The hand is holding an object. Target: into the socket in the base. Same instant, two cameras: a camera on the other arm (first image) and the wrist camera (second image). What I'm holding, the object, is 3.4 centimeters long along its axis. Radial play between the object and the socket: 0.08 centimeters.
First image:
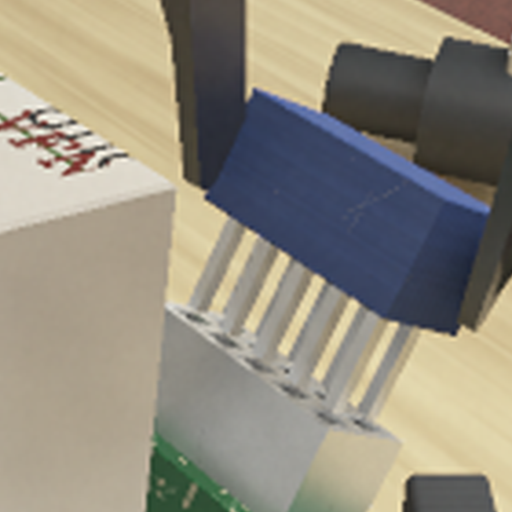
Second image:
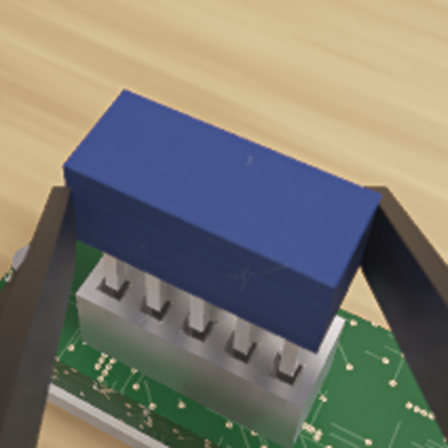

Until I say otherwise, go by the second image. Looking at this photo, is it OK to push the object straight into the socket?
Yes. It's lined up and straight, so guide it straight in.

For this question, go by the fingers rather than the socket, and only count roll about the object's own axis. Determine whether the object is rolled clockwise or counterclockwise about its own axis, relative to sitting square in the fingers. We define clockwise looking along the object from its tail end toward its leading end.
clockwise

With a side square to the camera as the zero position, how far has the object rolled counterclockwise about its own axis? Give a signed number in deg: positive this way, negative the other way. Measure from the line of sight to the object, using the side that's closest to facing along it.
-23
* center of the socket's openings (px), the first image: [275, 368]
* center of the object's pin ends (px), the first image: [279, 360]
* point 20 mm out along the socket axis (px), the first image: [334, 248]
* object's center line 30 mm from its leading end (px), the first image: [368, 178]
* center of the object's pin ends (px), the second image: [210, 304]
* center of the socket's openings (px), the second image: [209, 306]
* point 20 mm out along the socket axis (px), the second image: [214, 238]
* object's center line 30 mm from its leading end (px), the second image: [218, 196]
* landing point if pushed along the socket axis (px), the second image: [209, 309]
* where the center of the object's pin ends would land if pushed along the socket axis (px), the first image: [274, 368]
